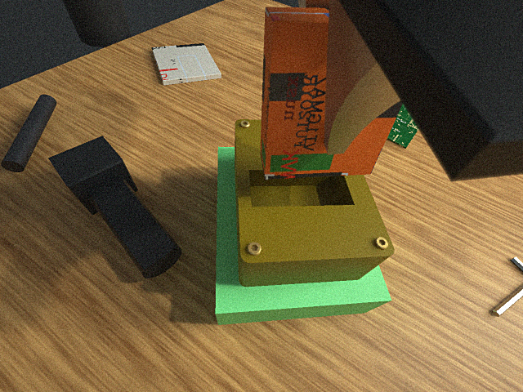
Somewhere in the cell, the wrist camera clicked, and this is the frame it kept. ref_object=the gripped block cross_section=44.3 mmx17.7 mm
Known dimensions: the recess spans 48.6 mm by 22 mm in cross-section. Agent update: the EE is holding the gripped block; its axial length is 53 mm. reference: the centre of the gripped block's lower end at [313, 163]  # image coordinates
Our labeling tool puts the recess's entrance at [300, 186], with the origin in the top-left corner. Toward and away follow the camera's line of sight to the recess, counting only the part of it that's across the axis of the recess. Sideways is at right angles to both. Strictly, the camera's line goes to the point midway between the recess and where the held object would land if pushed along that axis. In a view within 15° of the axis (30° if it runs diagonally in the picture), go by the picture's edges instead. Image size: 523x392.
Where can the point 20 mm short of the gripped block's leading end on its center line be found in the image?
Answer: [322, 121]
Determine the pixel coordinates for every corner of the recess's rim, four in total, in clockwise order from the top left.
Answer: [248, 169], [342, 169], [354, 204], [251, 207]
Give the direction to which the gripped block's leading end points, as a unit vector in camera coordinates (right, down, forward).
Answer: [-0.03, 0.70, 0.72]
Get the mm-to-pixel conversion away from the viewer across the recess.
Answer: 1.6
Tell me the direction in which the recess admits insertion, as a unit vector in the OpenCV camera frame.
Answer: [-0.10, 0.58, 0.81]
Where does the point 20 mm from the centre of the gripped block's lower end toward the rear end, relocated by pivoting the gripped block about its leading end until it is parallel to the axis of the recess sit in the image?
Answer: [327, 126]
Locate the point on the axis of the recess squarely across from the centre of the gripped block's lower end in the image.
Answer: [308, 163]
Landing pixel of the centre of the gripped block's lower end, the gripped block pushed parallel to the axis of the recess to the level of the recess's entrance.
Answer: [304, 186]
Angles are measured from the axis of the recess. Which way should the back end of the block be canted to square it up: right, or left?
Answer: It should be canted right.
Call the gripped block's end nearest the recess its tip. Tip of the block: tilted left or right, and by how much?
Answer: Right by 6.5°
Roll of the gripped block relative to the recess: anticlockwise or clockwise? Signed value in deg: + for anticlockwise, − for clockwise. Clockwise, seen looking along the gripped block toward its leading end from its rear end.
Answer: 0.5
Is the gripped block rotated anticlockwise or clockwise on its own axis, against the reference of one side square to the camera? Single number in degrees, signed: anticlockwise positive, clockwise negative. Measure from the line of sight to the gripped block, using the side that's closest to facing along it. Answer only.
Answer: 22.2
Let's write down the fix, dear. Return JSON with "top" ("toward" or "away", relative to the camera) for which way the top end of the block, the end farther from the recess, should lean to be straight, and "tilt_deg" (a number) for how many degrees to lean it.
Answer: {"top": "toward", "tilt_deg": 6.8}
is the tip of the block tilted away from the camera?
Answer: no
